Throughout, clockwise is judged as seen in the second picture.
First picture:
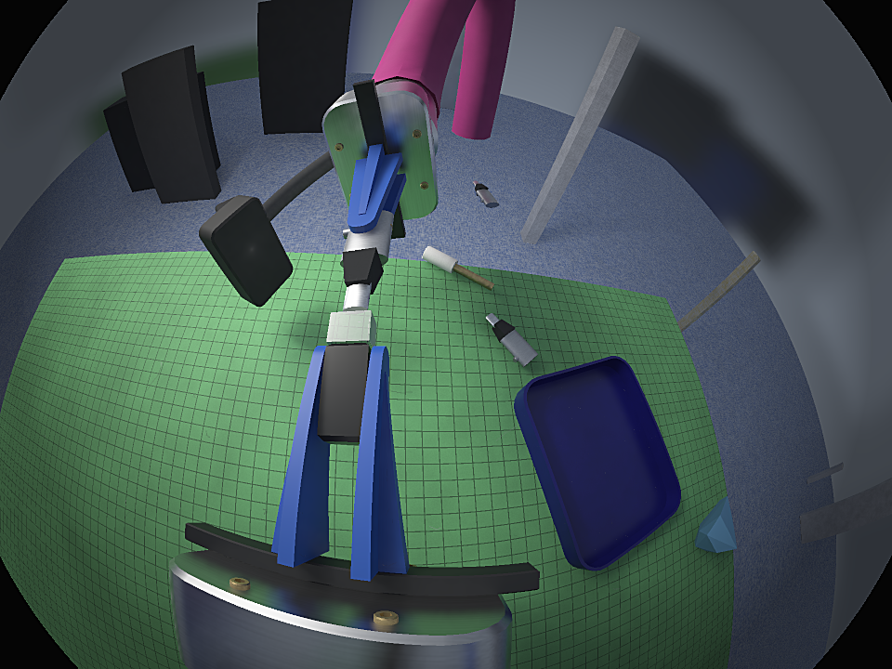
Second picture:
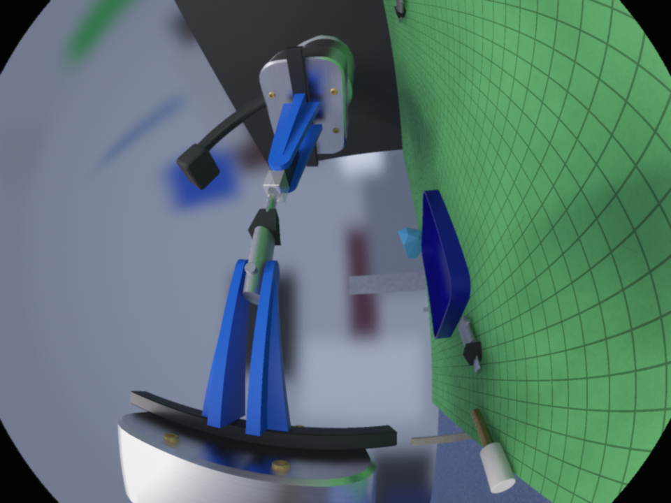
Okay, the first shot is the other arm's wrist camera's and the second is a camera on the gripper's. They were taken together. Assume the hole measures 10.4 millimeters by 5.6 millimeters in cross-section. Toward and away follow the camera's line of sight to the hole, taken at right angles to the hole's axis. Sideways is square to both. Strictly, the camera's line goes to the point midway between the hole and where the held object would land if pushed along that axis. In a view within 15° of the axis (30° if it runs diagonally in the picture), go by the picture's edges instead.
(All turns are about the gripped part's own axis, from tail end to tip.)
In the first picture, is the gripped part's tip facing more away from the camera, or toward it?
Toward
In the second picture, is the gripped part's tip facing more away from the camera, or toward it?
Away
